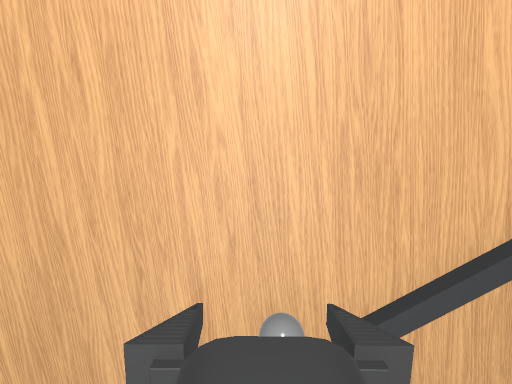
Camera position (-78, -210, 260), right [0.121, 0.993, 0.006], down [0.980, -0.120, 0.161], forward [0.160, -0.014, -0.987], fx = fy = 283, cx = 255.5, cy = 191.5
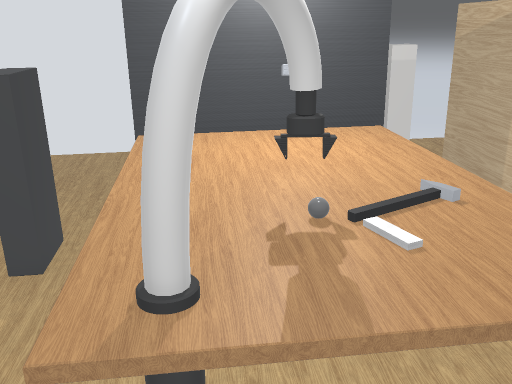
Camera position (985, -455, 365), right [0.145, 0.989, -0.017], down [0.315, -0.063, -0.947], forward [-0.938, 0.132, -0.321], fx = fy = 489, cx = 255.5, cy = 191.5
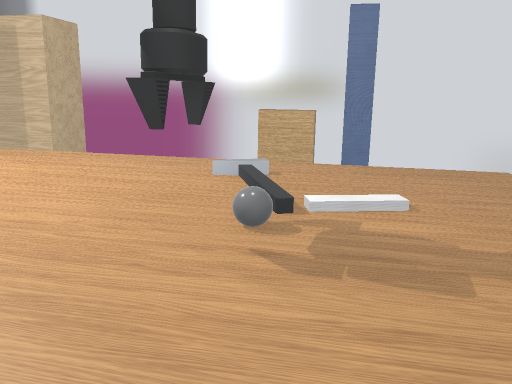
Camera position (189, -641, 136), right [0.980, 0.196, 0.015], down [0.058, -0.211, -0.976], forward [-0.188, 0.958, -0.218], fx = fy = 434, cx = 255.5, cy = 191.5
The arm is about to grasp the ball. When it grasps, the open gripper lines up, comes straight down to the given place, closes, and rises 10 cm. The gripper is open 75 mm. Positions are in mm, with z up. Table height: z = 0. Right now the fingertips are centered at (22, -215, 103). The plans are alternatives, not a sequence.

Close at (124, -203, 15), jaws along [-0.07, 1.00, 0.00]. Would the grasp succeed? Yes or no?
No

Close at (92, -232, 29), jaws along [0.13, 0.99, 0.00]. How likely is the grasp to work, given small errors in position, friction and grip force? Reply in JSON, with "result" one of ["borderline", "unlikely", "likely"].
{"result": "unlikely"}

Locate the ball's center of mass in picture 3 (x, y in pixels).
(252, 206)

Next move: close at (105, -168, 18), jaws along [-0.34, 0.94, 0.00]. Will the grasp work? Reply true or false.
false

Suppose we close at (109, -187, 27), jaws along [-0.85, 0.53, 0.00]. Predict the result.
It slips out as the fingers close.

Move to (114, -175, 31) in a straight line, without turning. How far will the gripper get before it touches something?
About 110 mm

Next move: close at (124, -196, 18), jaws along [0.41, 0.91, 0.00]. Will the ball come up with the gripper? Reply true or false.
false

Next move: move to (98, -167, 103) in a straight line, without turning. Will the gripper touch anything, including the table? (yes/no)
no

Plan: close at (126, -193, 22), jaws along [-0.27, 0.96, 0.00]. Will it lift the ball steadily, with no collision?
No

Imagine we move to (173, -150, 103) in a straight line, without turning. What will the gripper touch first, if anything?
Nothing

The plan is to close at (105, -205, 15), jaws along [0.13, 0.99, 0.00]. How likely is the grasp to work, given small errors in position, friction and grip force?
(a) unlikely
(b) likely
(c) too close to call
b
